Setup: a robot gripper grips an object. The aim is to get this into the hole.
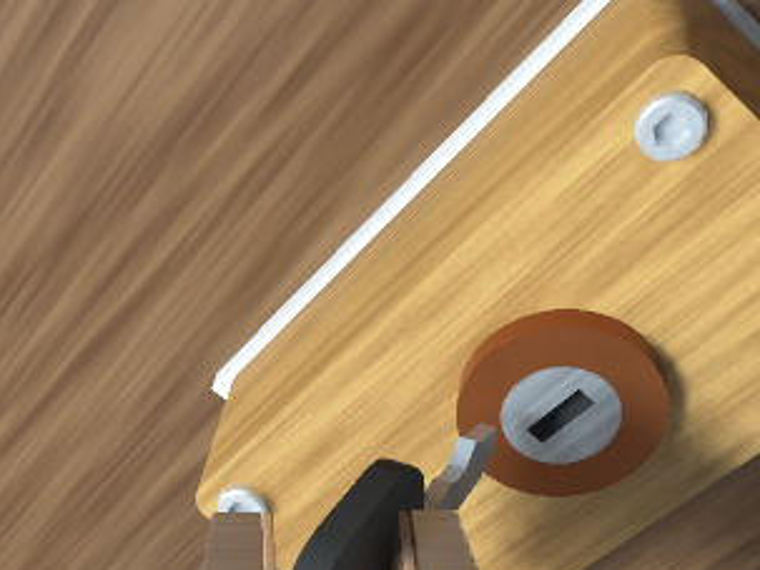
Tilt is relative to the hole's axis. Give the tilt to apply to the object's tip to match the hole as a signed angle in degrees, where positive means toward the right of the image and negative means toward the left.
-18°
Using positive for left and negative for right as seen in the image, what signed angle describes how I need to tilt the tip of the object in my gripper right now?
18°
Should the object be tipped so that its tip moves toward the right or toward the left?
Its tip should move toward the left.
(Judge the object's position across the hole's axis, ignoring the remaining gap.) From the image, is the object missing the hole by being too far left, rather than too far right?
Yes
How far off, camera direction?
2.6 mm too close to the camera.
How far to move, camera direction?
2.6 mm away from the camera.
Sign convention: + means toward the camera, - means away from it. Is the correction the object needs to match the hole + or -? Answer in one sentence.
The correction is -.
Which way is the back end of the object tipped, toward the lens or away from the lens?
Toward the lens
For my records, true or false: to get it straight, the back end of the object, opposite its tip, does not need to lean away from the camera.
False
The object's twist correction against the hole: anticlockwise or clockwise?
The twist correction is clockwise.
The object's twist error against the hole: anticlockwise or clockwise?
The twist error is anticlockwise.
